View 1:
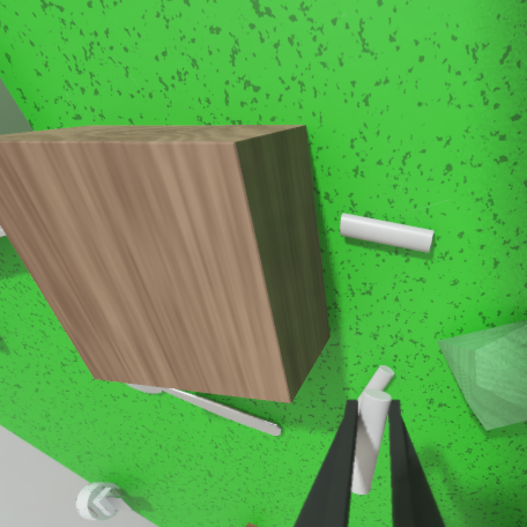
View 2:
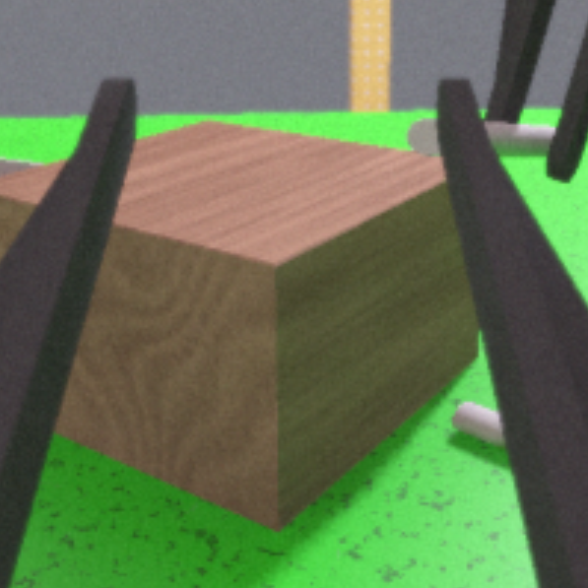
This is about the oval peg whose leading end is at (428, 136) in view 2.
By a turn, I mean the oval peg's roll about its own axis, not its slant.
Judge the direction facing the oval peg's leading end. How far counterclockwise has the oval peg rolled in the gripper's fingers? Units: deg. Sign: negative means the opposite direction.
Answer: 16.3

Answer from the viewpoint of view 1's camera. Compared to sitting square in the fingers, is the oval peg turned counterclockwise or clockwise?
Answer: clockwise
